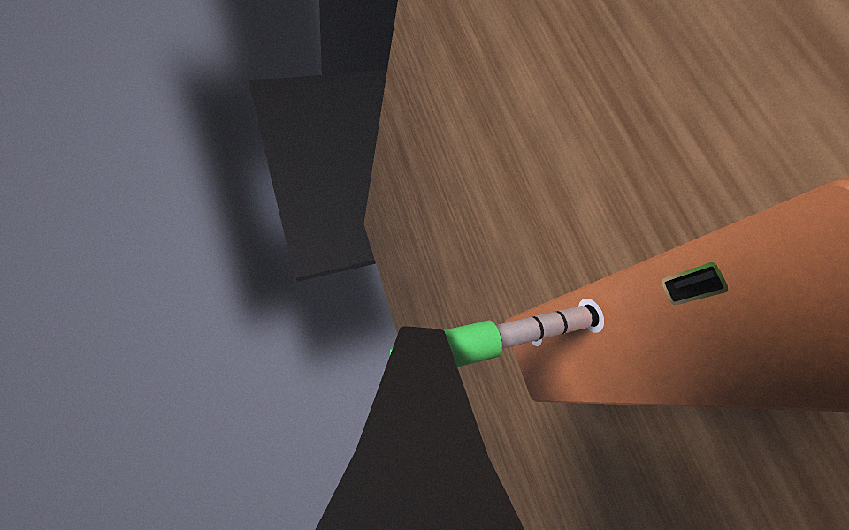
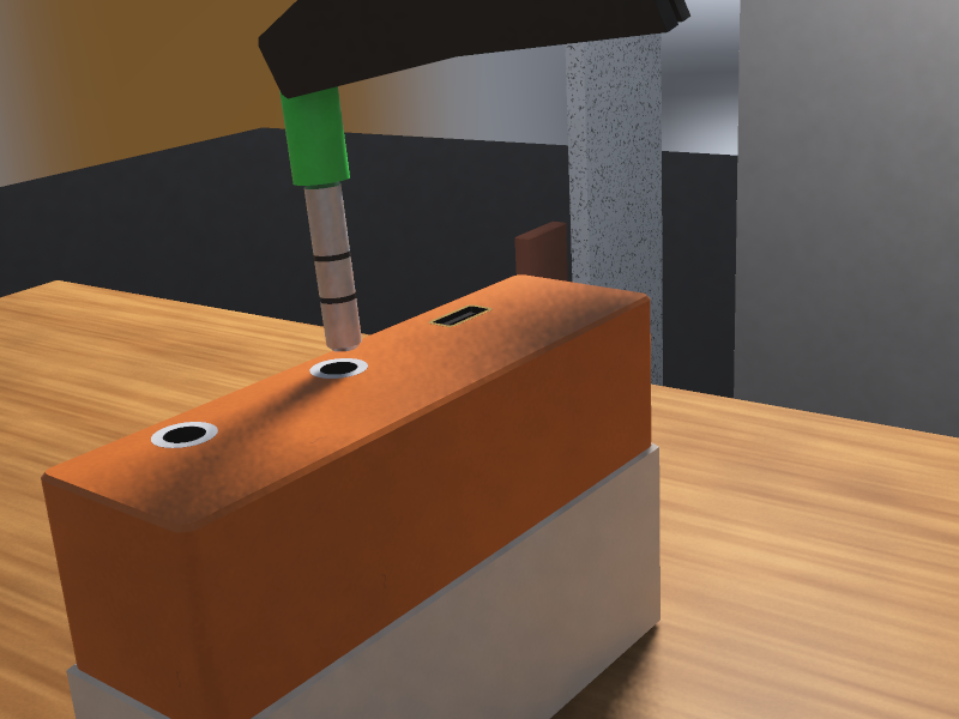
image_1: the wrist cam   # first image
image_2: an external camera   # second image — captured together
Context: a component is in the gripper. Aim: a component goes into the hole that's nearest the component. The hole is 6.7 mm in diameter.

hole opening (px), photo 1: (590, 315)
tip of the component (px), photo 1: (586, 316)
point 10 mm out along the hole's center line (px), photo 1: (562, 324)
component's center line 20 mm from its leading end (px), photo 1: (525, 330)
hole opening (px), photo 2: (338, 368)
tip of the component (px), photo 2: (345, 348)
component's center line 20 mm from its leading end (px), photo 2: (329, 237)
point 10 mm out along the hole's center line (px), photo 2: (333, 314)
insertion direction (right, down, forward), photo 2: [0.05, 0.94, 0.33]
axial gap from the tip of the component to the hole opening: 3 mm
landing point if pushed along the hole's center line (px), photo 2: (346, 364)
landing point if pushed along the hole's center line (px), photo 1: (595, 313)
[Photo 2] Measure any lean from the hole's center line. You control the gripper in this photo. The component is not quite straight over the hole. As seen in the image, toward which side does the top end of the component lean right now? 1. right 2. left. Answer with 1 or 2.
2
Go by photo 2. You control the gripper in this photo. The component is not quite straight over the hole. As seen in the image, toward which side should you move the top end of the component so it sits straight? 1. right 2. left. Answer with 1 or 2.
1
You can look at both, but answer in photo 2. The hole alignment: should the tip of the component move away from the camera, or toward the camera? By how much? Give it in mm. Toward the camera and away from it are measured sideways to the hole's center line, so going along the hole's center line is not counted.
2 mm toward
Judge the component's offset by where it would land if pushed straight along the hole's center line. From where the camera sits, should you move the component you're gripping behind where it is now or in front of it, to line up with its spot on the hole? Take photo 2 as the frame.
In front
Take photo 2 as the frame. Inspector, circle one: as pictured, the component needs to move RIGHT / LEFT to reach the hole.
Left
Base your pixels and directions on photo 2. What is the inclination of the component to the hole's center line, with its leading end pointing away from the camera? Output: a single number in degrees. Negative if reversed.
-3
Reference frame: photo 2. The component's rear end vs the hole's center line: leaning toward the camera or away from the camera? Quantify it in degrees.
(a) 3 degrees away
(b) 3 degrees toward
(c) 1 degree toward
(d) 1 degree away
a
